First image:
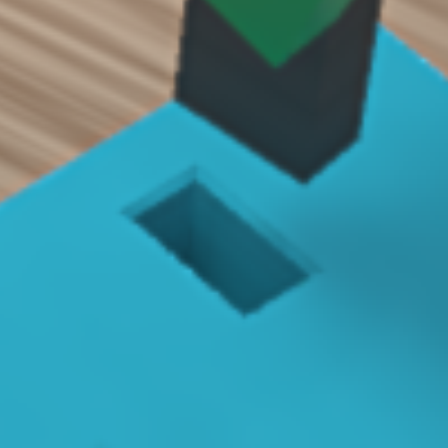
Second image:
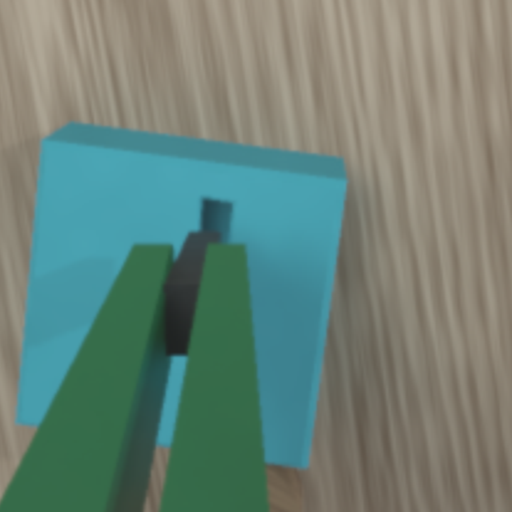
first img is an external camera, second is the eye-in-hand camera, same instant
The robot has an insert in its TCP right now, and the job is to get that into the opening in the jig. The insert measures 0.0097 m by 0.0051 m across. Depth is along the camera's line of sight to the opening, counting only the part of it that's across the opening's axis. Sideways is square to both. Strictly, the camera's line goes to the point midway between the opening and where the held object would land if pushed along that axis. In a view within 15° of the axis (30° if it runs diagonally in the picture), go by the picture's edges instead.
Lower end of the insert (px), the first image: (265, 119)
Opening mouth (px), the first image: (221, 240)
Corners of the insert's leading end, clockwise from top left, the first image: (172, 99), (228, 55), (359, 140), (304, 186)
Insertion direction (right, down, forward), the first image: [-0.05, 0.67, 0.74]
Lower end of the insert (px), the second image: (205, 261)
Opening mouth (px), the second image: (213, 229)
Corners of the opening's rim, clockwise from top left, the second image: (201, 199), (232, 203), (225, 259), (195, 255)
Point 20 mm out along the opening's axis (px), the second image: (199, 265)
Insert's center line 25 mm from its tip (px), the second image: (184, 318)
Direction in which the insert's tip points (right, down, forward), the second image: [0.09, -0.12, 0.99]
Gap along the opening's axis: 12 mm
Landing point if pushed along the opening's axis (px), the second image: (213, 240)
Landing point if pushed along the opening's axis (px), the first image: (245, 259)
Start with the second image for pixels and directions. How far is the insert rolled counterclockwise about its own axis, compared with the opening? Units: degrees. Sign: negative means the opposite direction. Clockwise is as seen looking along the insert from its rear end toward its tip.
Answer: 8
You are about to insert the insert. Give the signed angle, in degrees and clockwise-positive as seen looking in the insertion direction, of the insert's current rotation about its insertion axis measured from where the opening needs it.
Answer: -8°
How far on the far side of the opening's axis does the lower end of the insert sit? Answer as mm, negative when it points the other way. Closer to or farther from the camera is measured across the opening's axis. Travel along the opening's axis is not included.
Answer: 2
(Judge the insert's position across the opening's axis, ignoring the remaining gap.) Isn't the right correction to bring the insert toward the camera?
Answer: Yes
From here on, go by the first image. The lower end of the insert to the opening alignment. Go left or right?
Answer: Left
